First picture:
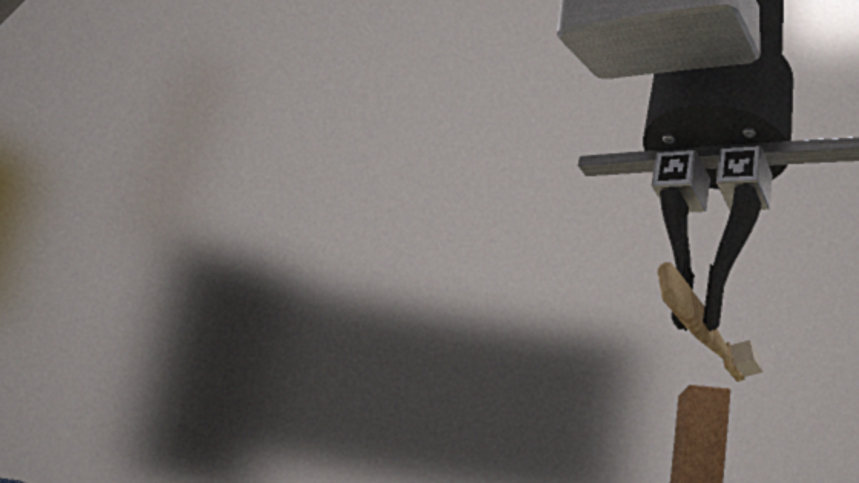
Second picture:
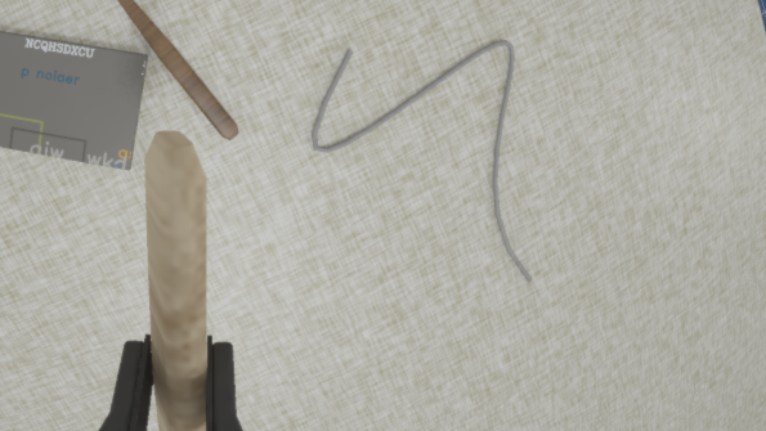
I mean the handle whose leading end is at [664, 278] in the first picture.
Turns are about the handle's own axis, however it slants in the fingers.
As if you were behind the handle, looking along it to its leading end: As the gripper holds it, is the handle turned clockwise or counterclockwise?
clockwise

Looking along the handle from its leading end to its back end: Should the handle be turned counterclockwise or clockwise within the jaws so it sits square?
clockwise

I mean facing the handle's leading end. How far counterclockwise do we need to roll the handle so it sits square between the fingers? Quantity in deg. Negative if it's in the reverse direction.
-17
